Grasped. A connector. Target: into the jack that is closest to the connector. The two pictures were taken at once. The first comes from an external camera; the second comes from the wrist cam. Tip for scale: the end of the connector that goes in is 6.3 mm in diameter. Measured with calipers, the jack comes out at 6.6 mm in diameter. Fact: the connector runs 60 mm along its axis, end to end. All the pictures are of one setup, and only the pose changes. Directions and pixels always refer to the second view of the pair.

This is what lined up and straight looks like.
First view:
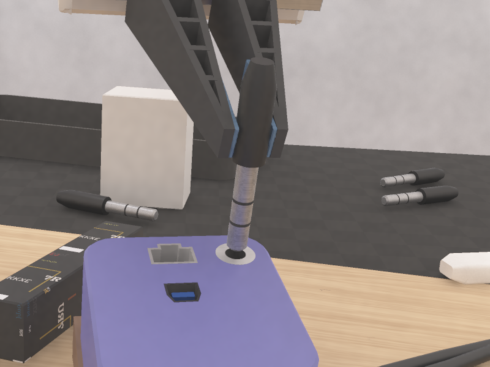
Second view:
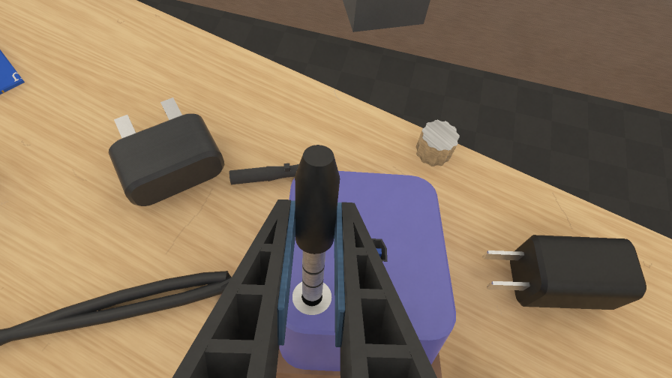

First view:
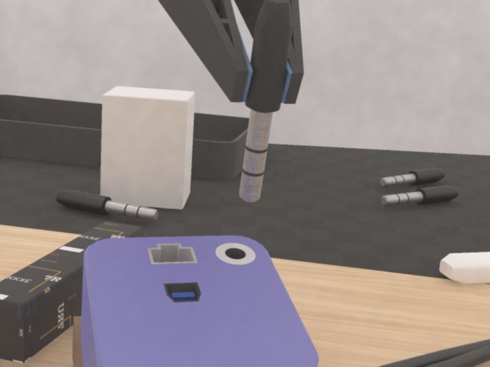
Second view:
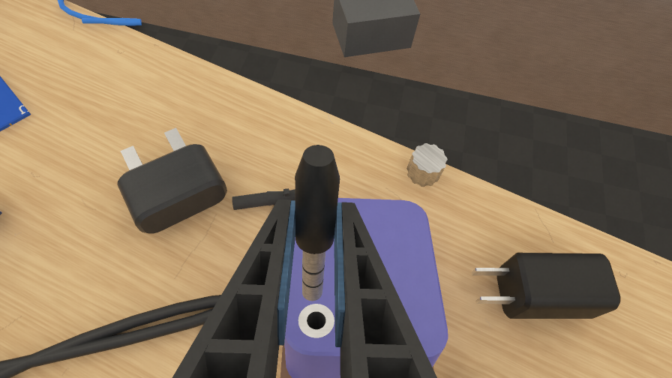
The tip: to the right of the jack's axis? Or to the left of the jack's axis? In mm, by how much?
Left, 2 mm
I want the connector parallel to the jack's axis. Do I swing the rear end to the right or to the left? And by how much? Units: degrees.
0 degrees
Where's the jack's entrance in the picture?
[316, 320]
